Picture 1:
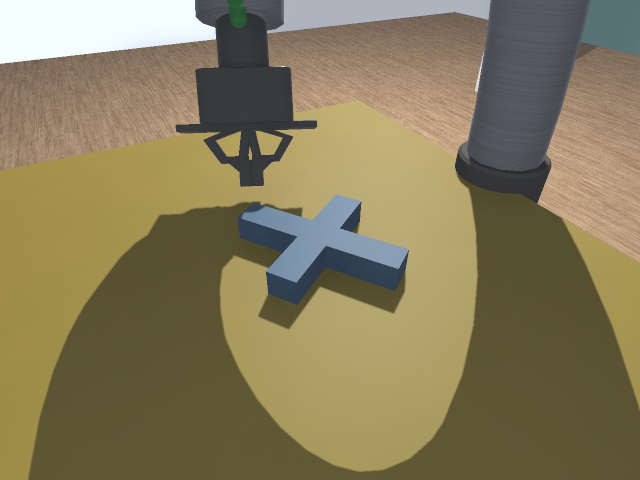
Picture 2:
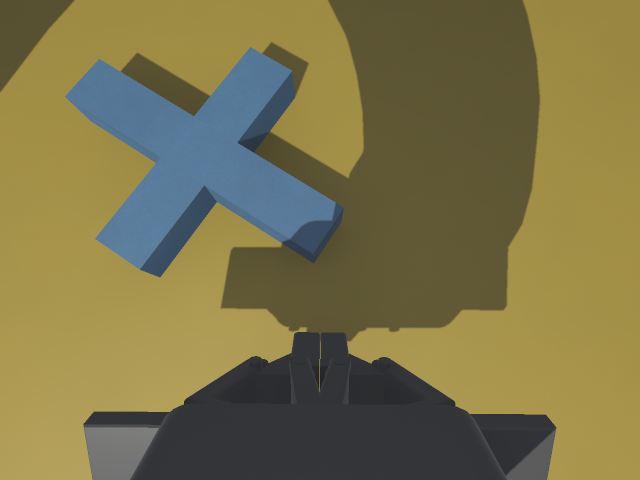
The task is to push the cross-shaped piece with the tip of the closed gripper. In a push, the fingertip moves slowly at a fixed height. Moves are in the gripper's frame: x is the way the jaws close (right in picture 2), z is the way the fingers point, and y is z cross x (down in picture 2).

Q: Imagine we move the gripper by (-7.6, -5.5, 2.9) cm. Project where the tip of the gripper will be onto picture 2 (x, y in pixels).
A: (148, 201)

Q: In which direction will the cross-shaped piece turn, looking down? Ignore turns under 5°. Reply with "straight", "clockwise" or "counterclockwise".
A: clockwise
